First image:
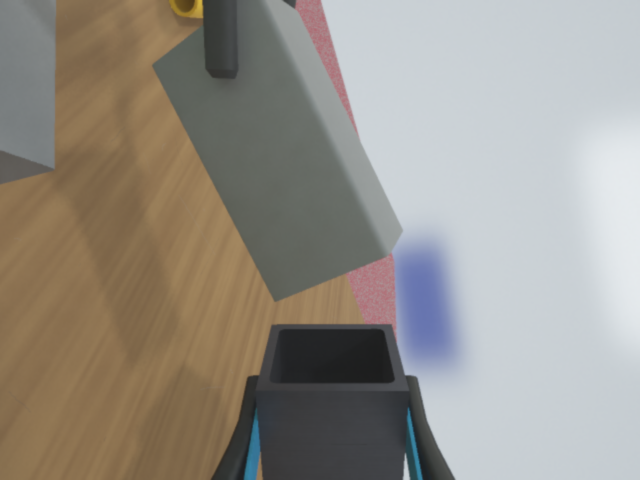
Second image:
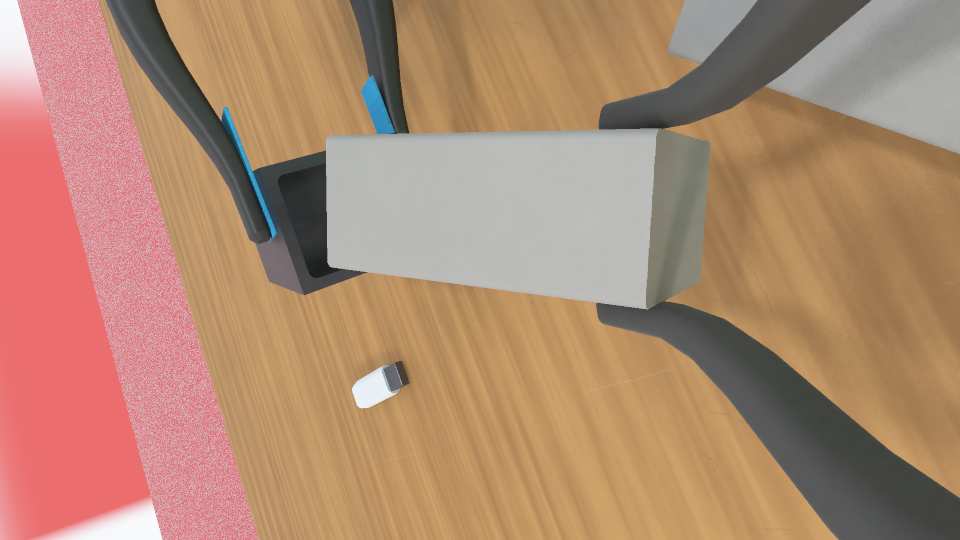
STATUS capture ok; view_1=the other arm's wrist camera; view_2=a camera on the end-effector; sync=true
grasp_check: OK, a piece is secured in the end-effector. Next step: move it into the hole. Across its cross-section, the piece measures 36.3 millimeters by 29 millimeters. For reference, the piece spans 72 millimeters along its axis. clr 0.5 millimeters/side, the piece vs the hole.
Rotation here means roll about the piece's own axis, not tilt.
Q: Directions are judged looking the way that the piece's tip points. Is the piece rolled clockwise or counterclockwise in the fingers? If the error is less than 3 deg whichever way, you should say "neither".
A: neither
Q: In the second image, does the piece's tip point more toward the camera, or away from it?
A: away
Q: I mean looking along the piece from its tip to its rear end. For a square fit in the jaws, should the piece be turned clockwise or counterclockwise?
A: counterclockwise
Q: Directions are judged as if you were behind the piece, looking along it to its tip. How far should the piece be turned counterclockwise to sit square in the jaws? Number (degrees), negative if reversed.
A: -2.0
